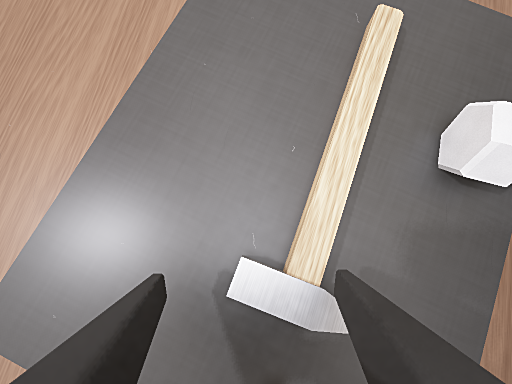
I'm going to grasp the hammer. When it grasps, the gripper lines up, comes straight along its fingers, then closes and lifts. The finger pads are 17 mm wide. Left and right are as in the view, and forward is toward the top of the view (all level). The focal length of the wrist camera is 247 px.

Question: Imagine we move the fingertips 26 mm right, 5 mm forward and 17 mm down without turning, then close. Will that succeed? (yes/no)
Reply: no
